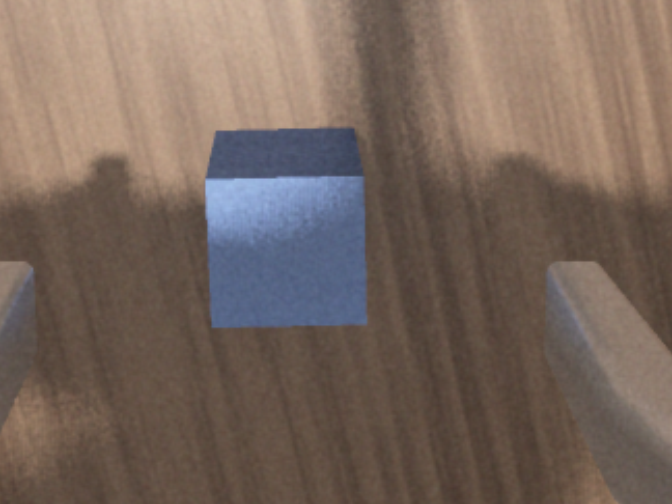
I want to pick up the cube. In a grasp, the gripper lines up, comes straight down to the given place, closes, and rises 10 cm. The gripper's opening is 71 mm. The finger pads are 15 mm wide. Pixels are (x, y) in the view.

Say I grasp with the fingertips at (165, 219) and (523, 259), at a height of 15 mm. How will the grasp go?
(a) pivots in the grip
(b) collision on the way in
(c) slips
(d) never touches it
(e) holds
e
